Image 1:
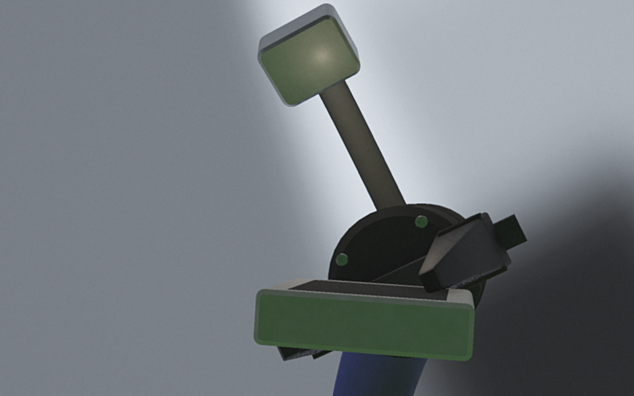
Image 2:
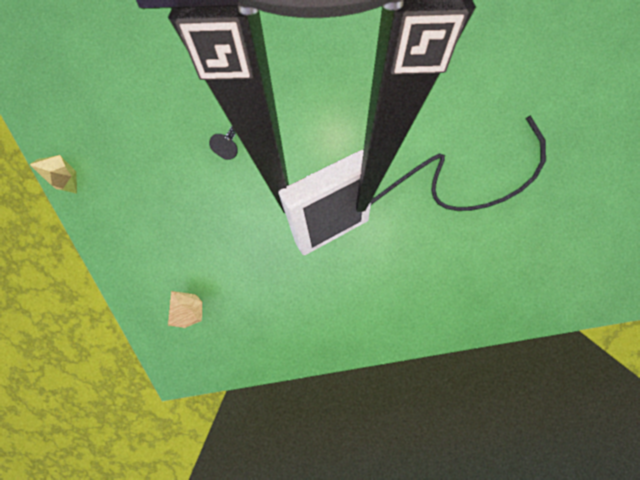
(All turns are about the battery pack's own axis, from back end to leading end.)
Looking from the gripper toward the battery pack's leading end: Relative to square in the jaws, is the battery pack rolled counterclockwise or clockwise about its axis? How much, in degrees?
29 degrees counterclockwise

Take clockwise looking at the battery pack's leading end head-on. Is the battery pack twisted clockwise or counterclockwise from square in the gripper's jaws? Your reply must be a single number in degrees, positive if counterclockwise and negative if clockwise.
-29

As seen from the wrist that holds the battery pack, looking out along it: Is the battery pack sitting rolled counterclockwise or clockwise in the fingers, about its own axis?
Counterclockwise

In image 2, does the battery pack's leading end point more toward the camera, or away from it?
Away

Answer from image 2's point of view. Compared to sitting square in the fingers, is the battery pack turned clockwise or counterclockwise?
Counterclockwise
